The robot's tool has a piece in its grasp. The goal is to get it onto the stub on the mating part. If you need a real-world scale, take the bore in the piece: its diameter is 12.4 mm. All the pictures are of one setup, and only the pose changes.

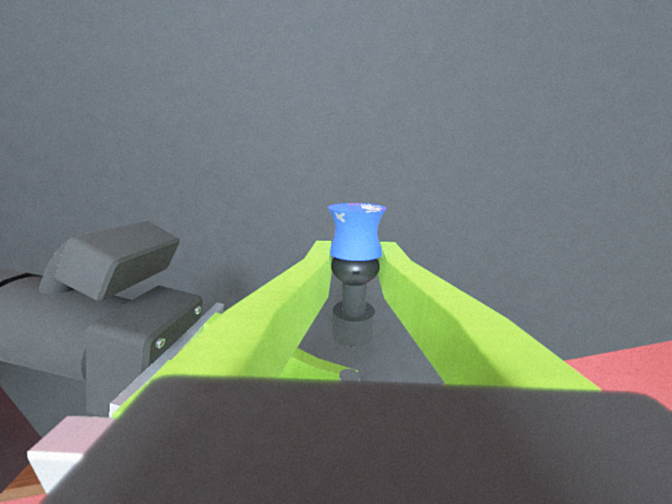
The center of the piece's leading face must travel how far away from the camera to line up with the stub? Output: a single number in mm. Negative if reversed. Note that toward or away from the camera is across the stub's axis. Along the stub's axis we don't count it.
-2.3

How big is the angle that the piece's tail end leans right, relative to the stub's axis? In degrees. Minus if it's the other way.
-5

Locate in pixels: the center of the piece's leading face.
[352, 334]

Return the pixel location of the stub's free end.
[349, 375]

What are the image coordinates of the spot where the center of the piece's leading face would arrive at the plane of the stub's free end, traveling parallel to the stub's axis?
[348, 372]

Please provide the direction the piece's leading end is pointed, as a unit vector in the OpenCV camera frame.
[-0.01, 0.95, 0.32]

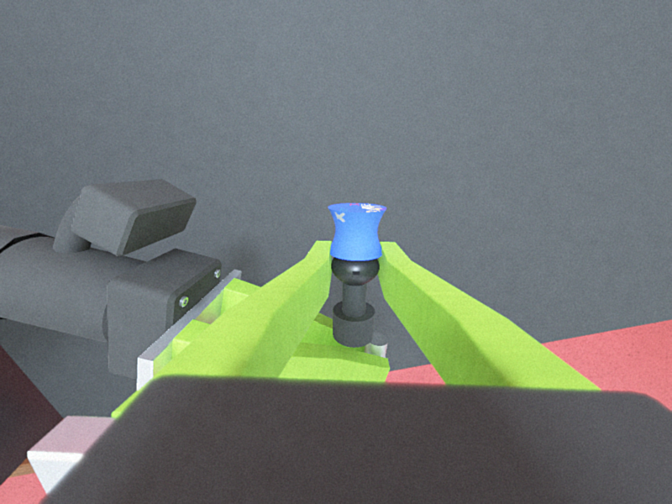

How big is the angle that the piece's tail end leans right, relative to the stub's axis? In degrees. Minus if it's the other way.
-5

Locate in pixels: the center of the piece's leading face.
[352, 334]

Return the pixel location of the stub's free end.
[377, 338]

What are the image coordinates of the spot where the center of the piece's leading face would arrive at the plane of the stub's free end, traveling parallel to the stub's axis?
[352, 336]

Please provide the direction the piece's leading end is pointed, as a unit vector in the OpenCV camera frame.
[-0.01, 0.95, 0.32]
